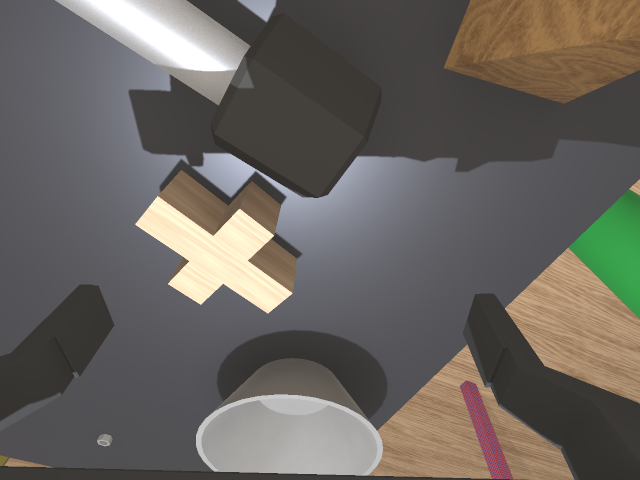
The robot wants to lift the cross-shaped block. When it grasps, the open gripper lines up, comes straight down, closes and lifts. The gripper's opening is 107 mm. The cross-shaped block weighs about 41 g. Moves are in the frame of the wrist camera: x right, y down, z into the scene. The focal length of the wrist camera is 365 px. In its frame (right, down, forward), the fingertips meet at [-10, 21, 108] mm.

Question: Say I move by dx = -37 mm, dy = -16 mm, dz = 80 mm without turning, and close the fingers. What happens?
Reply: It's held firmly, and lifts cleanly.

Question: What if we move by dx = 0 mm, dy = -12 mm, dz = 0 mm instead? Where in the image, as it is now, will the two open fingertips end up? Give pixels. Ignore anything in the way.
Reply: [107, 265] and [468, 273]

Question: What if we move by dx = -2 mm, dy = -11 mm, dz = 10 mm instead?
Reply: [119, 266] and [449, 273]

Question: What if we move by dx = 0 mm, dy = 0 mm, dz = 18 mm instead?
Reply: [137, 296] and [447, 303]

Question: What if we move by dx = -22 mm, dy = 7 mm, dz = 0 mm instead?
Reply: [32, 328] and [392, 336]

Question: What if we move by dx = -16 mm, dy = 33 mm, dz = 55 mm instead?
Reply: [143, 357] and [382, 363]

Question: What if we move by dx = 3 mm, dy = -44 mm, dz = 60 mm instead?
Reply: [190, 186] and [422, 191]

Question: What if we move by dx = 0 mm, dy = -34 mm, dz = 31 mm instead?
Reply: [155, 201] and [434, 206]
